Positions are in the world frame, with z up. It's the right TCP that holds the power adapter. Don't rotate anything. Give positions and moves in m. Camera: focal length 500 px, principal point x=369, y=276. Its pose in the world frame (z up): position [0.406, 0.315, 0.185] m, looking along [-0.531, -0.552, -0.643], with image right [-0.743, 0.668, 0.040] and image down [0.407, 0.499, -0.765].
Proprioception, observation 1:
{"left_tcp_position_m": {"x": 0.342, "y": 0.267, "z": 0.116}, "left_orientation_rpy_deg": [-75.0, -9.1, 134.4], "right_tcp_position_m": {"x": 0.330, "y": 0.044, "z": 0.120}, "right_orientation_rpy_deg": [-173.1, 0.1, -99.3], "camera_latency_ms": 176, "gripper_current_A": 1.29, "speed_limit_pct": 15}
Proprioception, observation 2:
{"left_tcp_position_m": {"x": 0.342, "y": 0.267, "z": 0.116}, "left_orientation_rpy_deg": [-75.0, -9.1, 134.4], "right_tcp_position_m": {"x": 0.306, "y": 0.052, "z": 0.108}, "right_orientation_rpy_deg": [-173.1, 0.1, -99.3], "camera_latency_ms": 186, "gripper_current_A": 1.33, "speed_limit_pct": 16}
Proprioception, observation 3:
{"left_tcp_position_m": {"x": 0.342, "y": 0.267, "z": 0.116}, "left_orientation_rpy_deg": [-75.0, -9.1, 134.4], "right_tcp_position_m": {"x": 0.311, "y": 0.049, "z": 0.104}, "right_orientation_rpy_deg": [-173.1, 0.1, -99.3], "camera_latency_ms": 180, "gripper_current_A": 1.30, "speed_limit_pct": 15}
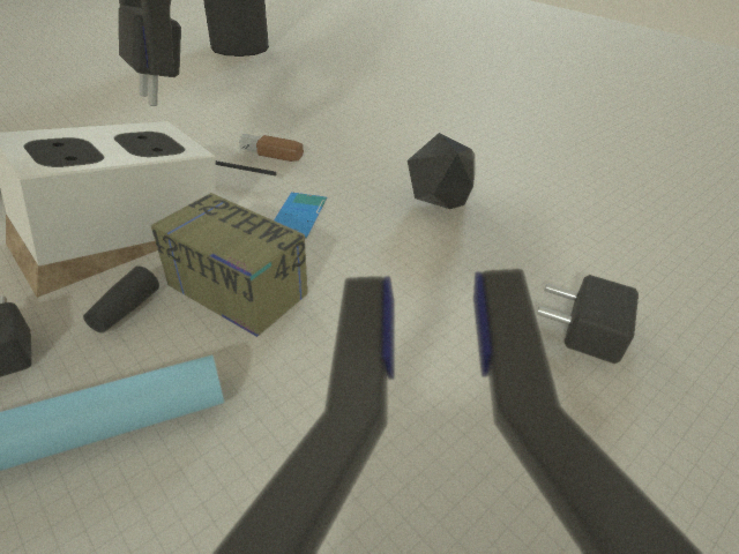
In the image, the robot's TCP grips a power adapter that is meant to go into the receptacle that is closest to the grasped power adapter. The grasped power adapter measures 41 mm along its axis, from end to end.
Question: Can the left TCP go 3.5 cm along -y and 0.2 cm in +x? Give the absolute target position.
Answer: {"x": 0.344, "y": 0.232, "z": 0.116}
